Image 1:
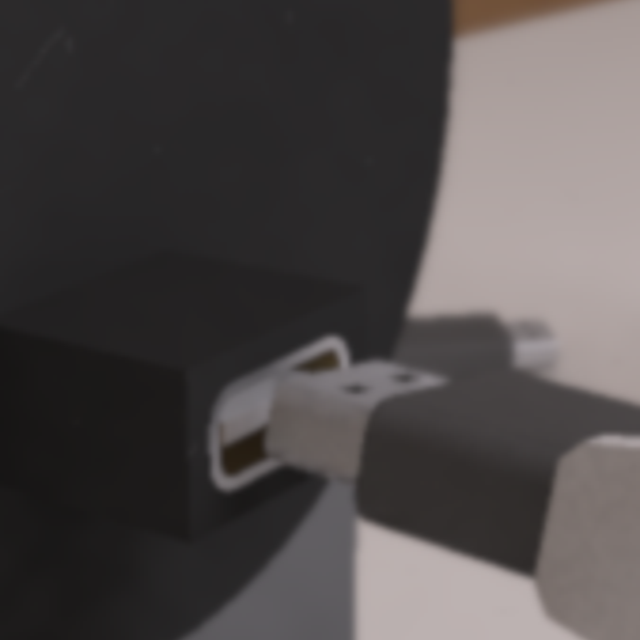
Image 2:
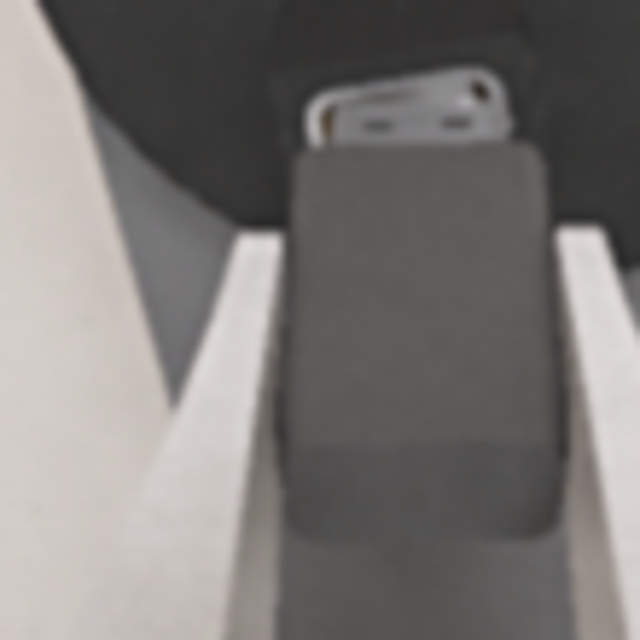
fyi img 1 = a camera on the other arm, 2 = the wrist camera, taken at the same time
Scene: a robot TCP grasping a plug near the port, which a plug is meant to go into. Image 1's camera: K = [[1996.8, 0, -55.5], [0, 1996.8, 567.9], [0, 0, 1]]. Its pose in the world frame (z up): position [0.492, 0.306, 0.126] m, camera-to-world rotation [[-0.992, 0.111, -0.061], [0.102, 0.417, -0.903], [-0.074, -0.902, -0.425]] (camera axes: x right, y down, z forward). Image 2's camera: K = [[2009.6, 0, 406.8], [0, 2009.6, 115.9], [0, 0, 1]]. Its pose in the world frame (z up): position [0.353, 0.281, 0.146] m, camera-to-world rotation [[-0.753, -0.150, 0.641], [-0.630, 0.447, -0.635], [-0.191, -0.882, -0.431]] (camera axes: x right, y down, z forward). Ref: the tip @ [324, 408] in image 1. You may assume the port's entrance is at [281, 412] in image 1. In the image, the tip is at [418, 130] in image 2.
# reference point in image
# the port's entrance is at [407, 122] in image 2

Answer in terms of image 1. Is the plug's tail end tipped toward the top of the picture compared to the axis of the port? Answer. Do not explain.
no
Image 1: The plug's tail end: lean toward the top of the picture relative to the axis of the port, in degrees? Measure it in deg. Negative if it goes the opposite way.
-3
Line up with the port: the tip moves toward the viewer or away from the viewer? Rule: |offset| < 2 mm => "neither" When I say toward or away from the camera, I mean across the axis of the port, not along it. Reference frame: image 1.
neither
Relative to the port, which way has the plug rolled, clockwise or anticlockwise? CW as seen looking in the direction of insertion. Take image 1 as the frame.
clockwise
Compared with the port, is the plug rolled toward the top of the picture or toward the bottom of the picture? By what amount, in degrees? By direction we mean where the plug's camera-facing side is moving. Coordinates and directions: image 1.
10° up
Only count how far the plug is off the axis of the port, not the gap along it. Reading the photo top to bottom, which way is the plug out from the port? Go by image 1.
Toward the top
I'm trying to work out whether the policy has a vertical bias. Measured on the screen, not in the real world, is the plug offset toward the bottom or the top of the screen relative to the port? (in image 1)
Top
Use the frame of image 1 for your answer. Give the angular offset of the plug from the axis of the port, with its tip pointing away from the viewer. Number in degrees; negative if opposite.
-1
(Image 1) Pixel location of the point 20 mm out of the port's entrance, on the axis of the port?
[537, 474]
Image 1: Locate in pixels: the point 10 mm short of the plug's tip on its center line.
[448, 446]
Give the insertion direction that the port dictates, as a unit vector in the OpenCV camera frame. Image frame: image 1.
[-0.71, -0.25, 0.66]
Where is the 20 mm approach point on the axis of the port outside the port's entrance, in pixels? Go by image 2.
[405, 244]
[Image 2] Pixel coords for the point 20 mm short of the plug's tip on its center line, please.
[420, 268]
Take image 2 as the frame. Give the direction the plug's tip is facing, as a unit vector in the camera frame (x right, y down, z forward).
[0.00, -0.49, 0.87]
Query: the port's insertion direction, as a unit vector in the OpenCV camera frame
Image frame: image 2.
[0.01, -0.44, 0.90]
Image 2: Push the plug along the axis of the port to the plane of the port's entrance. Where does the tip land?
[418, 114]
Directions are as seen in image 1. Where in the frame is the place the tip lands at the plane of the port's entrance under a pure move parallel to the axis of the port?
[289, 399]
